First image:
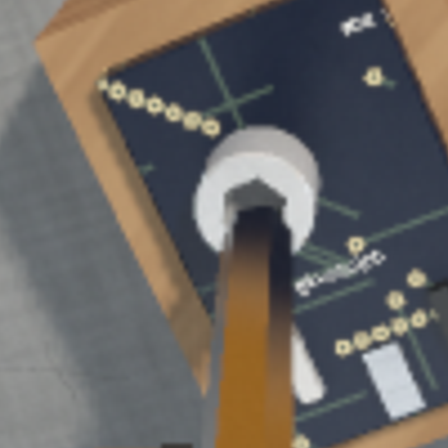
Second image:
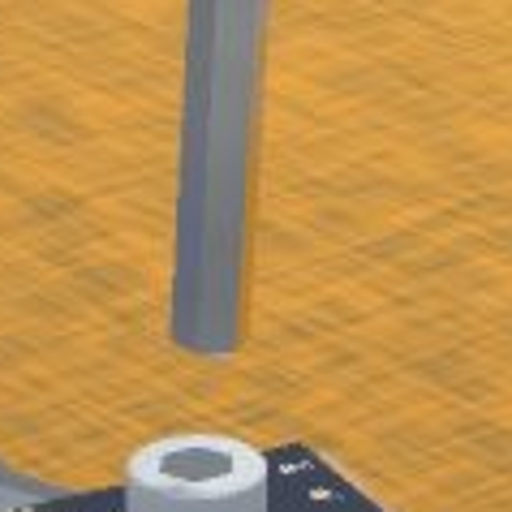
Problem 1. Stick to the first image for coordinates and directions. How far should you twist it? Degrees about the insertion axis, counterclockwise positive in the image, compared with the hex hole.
+16
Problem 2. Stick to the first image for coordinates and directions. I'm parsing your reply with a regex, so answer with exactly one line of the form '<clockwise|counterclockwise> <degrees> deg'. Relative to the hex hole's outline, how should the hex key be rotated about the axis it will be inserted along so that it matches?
counterclockwise 16 deg
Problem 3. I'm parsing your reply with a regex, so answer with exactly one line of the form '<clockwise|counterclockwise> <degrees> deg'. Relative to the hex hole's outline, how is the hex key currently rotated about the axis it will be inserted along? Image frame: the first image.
clockwise 16 deg
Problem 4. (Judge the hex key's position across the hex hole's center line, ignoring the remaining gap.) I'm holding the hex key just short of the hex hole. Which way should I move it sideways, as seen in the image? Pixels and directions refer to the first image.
Left.
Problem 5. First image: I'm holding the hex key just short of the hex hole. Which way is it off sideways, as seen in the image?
Right.
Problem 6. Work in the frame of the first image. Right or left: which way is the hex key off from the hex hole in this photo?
It's off to the right.
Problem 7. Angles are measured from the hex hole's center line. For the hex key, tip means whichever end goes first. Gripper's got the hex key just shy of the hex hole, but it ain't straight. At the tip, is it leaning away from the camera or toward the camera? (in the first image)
Away
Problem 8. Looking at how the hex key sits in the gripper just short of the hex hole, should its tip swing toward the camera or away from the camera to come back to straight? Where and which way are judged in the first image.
Its tip should swing 2° toward the camera.
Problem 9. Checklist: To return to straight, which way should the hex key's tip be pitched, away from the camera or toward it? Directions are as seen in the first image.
The tip should be pitched 2° toward the camera.
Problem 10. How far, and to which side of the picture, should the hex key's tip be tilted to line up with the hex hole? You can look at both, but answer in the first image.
4° to the right
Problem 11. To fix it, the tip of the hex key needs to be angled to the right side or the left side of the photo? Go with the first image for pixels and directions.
It needs to be angled to the right side.
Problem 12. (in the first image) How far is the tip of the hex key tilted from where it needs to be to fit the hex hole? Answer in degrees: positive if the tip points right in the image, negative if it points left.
-4°
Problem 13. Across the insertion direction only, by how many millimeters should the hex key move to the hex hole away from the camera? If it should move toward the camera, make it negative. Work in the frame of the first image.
+2 mm
